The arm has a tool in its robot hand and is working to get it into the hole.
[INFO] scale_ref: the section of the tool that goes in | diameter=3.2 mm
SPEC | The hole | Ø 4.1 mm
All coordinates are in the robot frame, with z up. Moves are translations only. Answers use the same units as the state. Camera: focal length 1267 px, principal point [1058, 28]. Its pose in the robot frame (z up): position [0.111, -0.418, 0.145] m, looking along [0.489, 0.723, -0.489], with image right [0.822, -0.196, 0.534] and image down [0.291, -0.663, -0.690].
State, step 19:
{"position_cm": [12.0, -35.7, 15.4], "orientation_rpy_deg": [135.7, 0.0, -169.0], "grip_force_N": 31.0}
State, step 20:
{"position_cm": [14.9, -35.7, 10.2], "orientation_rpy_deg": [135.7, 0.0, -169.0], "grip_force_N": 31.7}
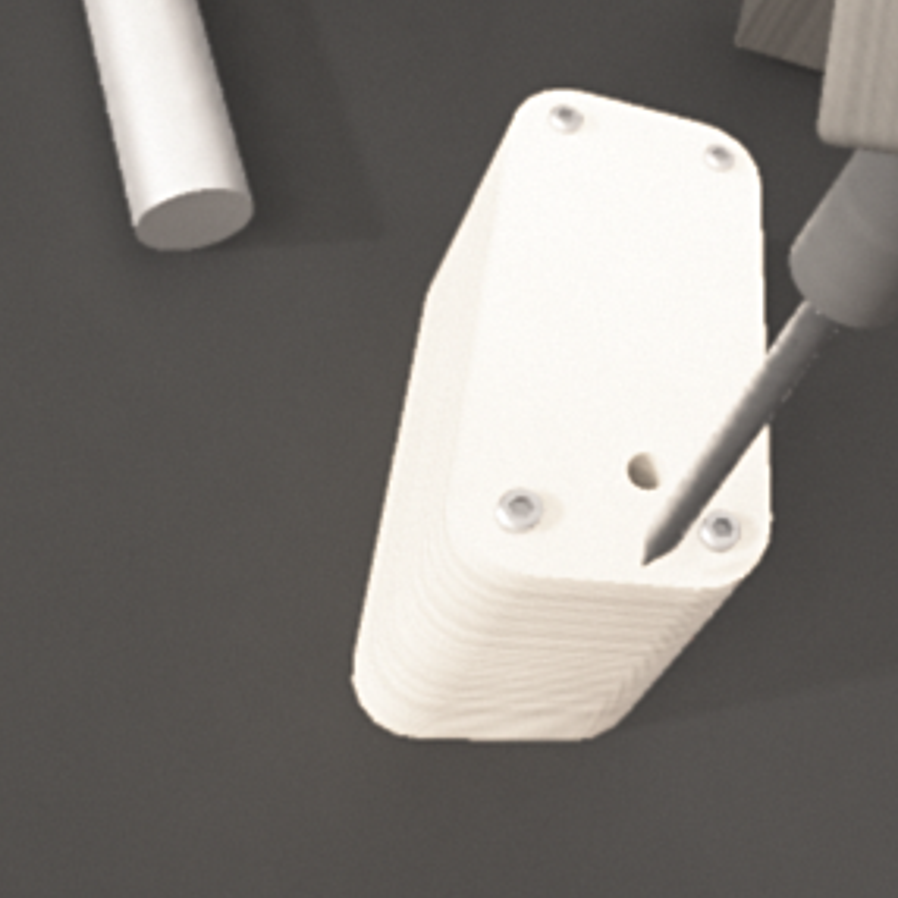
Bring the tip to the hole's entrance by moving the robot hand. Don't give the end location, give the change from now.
[0.1, 1.1, -0.4]
